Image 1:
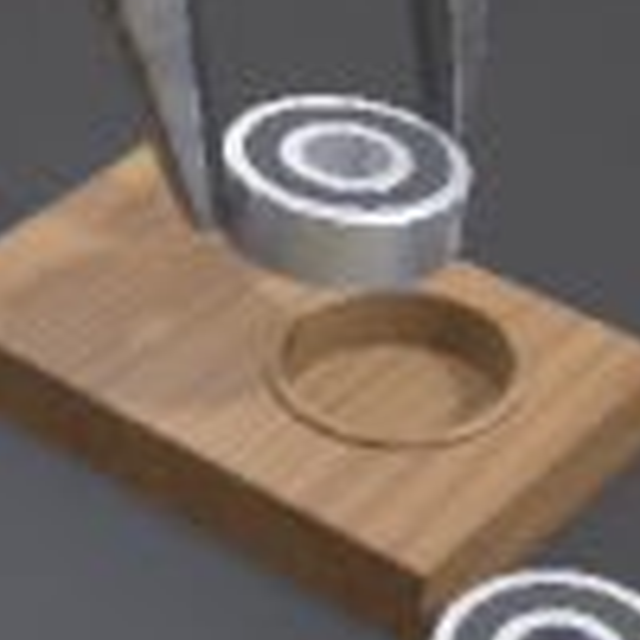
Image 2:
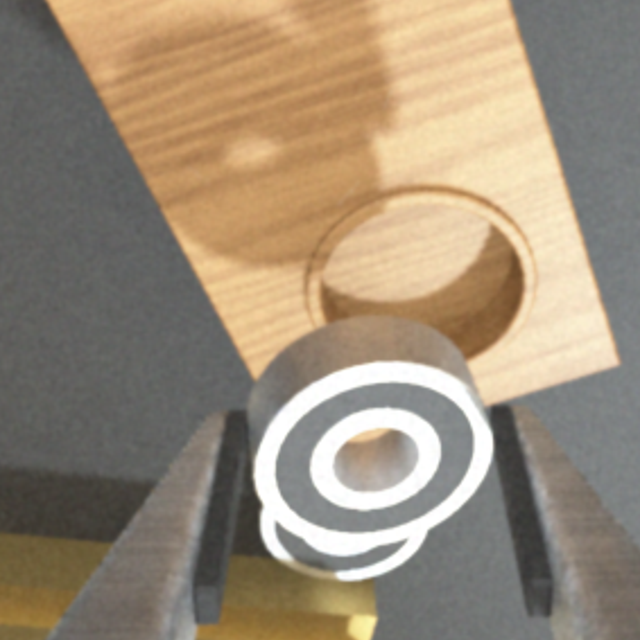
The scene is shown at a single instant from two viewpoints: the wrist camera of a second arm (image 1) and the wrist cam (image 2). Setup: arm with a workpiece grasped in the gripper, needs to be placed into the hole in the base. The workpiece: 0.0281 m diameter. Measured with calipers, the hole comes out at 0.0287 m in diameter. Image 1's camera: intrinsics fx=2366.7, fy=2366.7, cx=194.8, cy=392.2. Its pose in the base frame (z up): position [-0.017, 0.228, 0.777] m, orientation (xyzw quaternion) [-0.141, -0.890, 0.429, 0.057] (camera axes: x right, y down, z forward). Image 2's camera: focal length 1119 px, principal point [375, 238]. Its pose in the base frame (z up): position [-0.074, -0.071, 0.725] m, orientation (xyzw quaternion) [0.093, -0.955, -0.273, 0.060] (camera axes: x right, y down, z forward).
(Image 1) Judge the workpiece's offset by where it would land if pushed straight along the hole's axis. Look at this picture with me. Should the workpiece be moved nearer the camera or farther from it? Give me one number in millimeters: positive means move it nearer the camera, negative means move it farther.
-6 mm

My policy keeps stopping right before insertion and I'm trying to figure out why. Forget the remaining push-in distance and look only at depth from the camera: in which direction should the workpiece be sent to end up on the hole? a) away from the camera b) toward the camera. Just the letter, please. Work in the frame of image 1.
a

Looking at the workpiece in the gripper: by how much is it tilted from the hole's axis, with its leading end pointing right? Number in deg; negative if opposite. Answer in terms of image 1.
-6

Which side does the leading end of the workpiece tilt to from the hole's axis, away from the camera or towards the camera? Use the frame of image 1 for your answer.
Towards

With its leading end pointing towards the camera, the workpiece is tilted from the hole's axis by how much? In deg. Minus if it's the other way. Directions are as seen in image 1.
4
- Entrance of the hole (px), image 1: [398, 357]
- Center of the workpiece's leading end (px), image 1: [336, 225]
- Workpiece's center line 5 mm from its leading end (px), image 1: [342, 188]
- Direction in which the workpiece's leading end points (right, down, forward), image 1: [-0.09, 0.81, 0.57]
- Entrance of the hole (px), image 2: [422, 293]
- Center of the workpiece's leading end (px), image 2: [361, 408]
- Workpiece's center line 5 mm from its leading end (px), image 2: [369, 436]
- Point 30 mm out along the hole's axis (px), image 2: [447, 439]
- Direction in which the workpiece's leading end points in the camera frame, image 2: [-0.19, -0.53, 0.83]
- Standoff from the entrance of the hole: 23 mm
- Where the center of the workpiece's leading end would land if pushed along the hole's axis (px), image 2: [352, 298]
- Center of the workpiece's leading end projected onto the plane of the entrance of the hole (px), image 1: [333, 384]
